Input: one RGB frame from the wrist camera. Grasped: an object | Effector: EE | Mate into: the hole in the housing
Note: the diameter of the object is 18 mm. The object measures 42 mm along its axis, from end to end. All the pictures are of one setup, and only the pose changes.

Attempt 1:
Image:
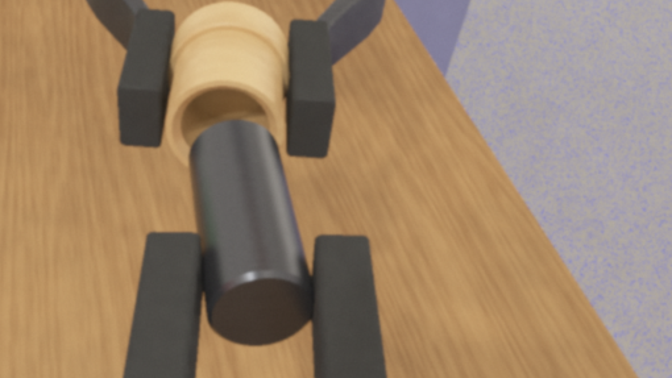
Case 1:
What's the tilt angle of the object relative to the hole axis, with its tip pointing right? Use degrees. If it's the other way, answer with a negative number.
-8

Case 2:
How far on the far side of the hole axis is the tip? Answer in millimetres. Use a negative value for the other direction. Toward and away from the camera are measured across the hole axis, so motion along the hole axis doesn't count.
-0.4
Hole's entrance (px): [224, 132]
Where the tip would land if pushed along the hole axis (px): [234, 131]

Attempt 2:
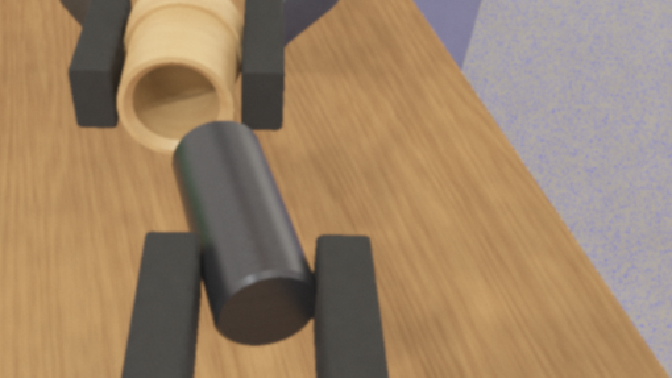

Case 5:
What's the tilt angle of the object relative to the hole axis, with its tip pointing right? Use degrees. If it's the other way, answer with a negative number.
-14

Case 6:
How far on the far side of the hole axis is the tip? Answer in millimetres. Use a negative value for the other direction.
0.6
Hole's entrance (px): [175, 108]
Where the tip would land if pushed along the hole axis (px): [219, 116]

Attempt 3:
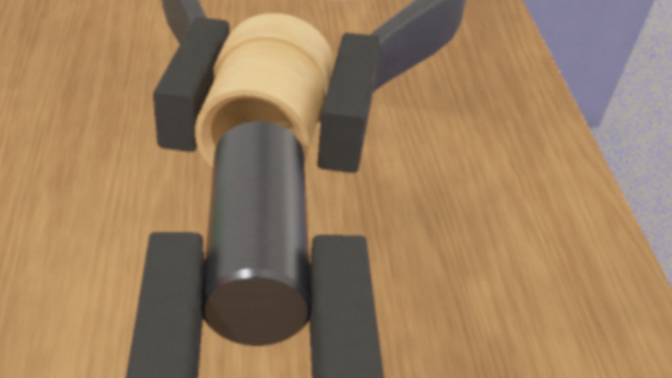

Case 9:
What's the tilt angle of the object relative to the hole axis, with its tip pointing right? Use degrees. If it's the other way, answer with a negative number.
-10

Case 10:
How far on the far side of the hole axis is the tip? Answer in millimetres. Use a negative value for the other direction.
-3.0
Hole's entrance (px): [251, 140]
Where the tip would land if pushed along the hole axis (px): [267, 133]

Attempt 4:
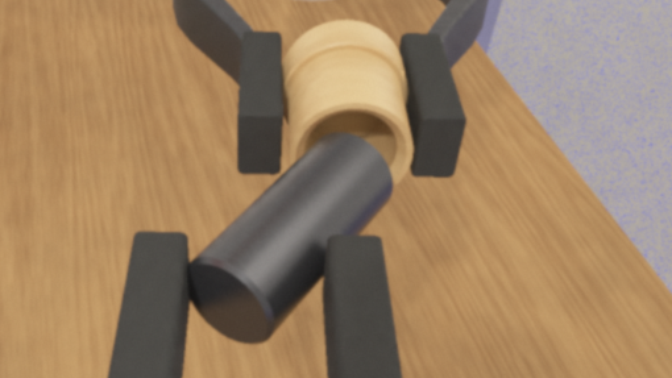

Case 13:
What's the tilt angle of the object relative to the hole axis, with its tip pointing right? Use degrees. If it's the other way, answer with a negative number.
33

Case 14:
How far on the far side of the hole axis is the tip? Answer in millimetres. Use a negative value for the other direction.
0.1
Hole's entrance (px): [350, 155]
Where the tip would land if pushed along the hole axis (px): [350, 156]

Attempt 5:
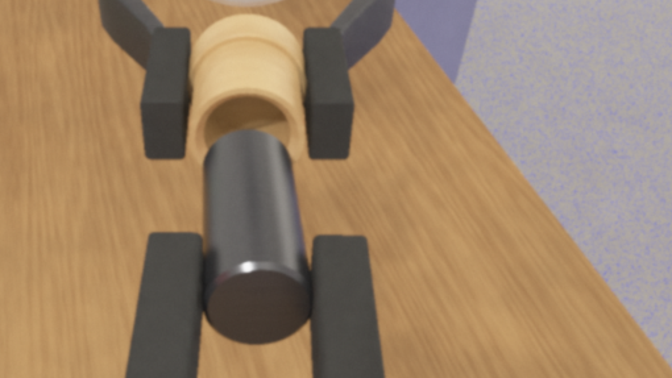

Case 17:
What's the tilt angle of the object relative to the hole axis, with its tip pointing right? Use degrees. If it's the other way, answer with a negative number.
-2

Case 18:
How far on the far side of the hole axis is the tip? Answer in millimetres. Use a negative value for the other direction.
0.1
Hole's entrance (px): [247, 139]
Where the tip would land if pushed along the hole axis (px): [247, 139]

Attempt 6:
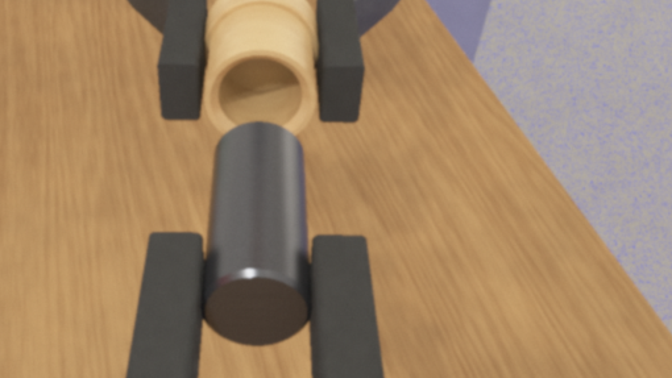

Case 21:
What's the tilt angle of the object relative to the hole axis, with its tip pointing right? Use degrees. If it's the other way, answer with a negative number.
0

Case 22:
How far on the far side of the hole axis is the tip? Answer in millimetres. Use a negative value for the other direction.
0.0
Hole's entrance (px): [260, 100]
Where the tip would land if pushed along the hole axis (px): [260, 100]

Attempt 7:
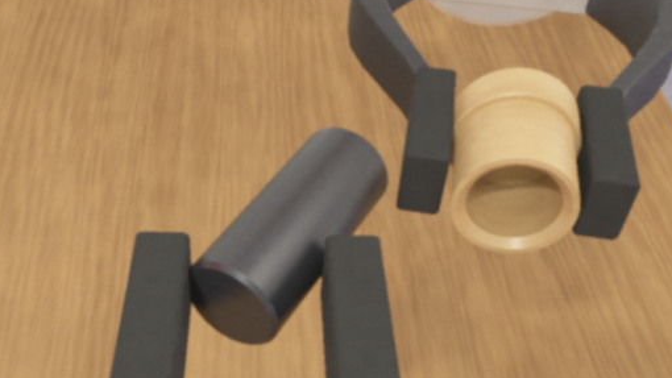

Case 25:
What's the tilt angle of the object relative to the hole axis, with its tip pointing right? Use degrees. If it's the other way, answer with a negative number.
20

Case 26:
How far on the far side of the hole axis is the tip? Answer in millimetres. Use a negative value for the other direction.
-11.1
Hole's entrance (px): [513, 208]
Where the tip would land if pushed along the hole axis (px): [349, 152]

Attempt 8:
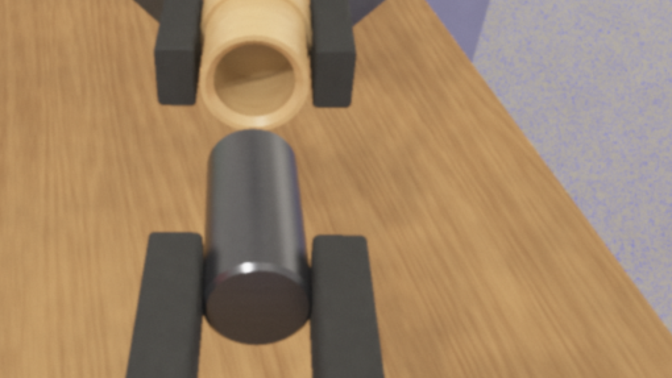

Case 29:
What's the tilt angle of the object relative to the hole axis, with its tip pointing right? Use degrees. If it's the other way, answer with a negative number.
-2

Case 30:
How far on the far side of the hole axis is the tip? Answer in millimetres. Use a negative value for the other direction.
2.3
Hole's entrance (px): [254, 85]
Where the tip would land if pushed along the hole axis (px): [253, 94]
